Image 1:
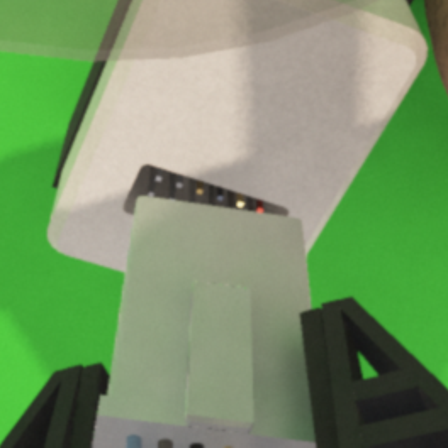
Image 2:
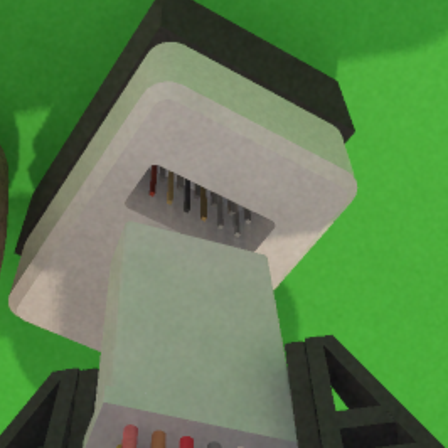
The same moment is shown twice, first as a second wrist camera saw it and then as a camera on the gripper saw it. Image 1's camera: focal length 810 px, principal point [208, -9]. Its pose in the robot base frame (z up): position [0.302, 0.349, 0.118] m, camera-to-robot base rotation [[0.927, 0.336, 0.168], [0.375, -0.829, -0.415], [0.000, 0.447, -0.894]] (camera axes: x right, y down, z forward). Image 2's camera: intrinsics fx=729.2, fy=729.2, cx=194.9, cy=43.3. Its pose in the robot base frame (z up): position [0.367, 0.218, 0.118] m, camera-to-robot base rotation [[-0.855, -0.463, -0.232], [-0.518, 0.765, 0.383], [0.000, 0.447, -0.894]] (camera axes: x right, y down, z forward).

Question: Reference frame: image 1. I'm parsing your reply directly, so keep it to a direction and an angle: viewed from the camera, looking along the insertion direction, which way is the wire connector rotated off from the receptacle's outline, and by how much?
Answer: counterclockwise 12°

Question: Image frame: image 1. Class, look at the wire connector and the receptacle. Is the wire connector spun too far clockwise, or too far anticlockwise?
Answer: anticlockwise

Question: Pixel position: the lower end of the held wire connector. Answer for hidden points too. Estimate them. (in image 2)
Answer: [189, 259]

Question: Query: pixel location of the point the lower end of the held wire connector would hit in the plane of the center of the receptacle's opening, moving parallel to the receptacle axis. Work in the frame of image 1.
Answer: [215, 194]

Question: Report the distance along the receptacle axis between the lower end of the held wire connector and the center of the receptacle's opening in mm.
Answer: 6.7 mm

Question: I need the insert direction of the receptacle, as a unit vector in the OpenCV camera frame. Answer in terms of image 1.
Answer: [0.00, -0.45, 0.89]

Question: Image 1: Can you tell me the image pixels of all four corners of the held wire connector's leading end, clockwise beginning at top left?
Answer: [137, 193], [303, 217], [289, 264], [129, 242]

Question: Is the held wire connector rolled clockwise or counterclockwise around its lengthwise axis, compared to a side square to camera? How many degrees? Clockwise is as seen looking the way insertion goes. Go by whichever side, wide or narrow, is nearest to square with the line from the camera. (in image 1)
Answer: clockwise, 9 deg

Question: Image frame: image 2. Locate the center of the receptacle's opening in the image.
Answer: [200, 214]

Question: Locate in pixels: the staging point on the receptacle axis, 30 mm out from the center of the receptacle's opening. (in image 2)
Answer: [202, 391]

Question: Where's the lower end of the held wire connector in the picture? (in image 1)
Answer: [215, 229]

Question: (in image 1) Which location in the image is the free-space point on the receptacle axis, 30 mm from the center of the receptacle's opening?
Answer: [204, 410]

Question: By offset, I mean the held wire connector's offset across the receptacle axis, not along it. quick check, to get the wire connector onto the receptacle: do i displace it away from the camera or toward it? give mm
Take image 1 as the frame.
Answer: away from the camera, 2.7 mm

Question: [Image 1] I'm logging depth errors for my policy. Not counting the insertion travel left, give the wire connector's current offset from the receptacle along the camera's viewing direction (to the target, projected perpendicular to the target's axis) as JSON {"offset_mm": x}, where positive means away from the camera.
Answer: {"offset_mm": -2.7}

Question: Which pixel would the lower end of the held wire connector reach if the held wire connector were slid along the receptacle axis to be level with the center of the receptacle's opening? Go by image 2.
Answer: [189, 227]

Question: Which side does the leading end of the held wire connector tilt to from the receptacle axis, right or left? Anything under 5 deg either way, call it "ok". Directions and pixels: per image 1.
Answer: ok

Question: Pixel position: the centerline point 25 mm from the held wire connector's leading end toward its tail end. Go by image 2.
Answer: [194, 414]

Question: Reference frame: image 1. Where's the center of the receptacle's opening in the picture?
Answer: [205, 210]

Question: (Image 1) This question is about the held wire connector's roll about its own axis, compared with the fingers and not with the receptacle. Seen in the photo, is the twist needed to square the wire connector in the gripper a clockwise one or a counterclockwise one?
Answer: It's a counterclockwise twist.

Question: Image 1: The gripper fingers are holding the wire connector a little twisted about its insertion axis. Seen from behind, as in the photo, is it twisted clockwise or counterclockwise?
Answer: Clockwise

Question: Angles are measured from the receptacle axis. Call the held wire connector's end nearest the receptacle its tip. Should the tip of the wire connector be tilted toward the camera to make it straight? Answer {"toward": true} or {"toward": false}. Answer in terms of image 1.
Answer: {"toward": false}

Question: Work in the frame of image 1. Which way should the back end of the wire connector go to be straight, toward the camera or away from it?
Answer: Toward the camera, by 2°.

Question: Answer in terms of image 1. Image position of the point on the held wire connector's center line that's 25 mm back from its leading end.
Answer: [211, 413]

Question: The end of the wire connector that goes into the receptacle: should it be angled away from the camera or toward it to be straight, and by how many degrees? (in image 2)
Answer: Toward the camera, 2°

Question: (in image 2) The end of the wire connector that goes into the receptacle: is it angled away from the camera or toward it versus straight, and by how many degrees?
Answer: Away from the camera, 2°
